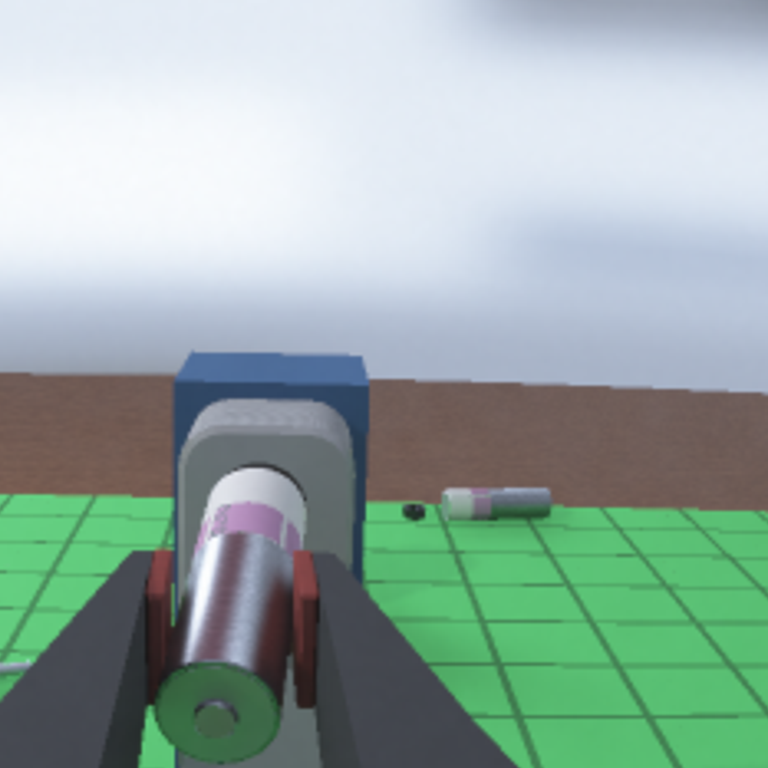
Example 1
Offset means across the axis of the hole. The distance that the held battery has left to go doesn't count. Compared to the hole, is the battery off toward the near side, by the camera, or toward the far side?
Toward the near side, 2.4 mm.

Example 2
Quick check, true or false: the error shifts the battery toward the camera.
True

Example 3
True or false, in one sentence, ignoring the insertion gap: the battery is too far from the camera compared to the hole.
False, it is not too far from the camera.

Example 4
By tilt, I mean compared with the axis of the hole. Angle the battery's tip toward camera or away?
away

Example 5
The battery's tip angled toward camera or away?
toward

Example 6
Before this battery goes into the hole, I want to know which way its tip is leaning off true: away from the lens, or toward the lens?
Toward the lens
